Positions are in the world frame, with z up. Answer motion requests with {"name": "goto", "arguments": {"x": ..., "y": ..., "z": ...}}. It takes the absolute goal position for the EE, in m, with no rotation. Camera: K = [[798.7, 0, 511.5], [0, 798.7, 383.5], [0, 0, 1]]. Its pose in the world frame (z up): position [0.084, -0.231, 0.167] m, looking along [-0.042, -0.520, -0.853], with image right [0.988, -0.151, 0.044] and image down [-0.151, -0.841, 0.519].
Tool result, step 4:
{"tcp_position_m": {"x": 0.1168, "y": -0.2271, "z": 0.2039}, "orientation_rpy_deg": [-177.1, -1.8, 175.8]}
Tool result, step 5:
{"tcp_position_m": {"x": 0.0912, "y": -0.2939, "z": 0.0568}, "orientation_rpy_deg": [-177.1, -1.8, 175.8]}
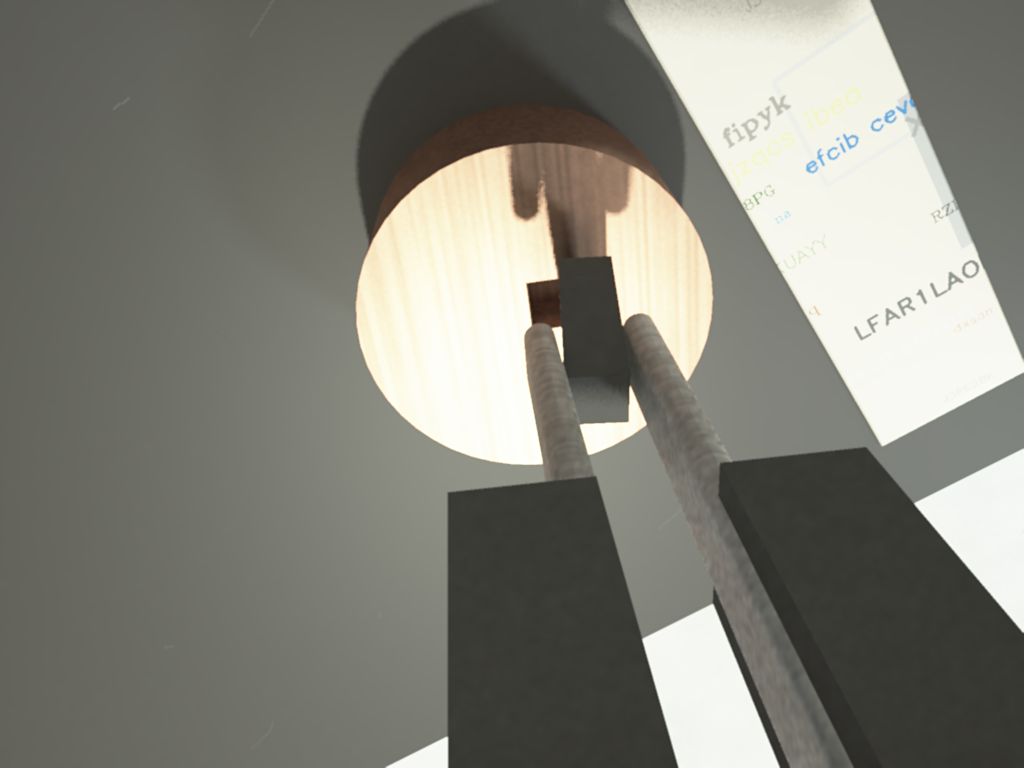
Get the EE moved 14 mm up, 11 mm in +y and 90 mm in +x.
{"name": "goto", "arguments": {"x": 0.1812, "y": -0.2829, "z": 0.0708}}
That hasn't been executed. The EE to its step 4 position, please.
{"name": "goto", "arguments": {"x": 0.1168, "y": -0.2271, "z": 0.2039}}
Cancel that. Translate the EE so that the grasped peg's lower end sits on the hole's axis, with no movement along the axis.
{"name": "goto", "arguments": {"x": 0.0856, "y": -0.3004, "z": 0.0568}}
